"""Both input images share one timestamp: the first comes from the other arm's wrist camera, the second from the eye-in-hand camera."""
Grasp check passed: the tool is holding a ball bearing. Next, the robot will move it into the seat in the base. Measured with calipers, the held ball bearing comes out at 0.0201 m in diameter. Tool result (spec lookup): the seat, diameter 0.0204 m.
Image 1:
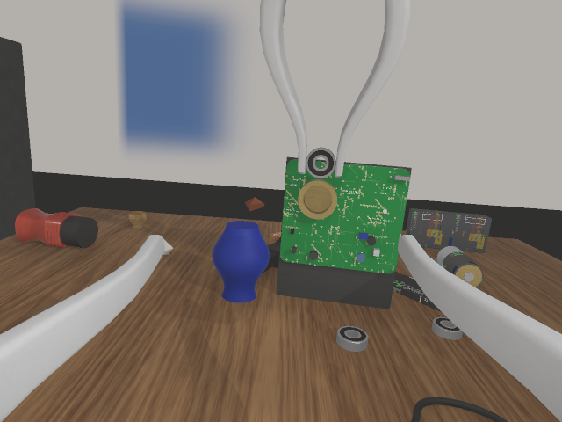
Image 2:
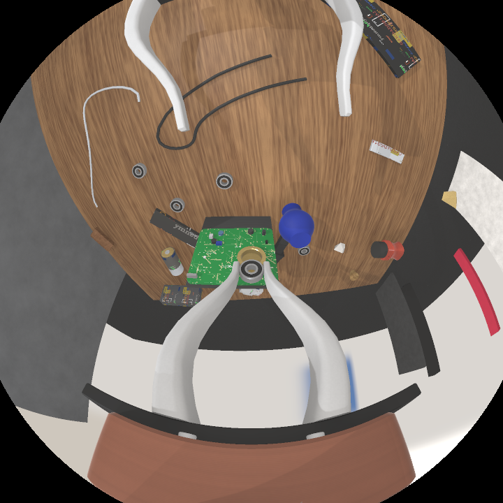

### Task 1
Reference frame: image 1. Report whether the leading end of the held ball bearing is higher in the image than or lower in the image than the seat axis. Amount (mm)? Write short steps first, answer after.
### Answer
Leading end at (321, 162), seat at (317, 200)
Gap along the axis ≈ 10.7 mm
Pushed straight in, it lands at (321, 160)
Its miss has a component of 39.3 px up in the image
Scale that way ≈ 1.39 px/mm
Offset = 39.3 / 1.39 = 28.3 mm
=> Higher, 28.3 mm

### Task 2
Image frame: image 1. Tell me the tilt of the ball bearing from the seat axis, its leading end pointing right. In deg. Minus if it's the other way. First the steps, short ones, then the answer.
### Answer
Leading end at (321, 162)
10 mm back along its center line: (320, 163)
If it were straight, that would be at (320, 163)
The difference has a component of 0.0 px right
At about 1.53 px/mm, that's 0.0 / 1.53 = 0.0 mm
Its rear end leans asin(0.0 / 10) = 0° that way
=> 0

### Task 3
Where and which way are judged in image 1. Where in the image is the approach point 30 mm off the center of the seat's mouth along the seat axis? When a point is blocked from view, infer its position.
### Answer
(315, 209)

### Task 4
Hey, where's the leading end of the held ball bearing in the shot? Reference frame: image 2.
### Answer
(251, 273)

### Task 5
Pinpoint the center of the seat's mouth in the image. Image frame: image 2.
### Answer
(251, 256)

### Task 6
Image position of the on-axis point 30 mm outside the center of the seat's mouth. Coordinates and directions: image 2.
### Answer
(251, 233)

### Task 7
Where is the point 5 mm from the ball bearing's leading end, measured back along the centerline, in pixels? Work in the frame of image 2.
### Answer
(251, 269)

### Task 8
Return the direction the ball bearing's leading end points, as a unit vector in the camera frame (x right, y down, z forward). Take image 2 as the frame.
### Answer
[0.00, 0.69, 0.73]

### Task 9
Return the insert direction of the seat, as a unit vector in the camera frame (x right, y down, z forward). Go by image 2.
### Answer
[0.00, 0.69, 0.73]

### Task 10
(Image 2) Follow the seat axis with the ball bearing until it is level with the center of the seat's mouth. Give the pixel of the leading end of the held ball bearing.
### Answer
(251, 280)
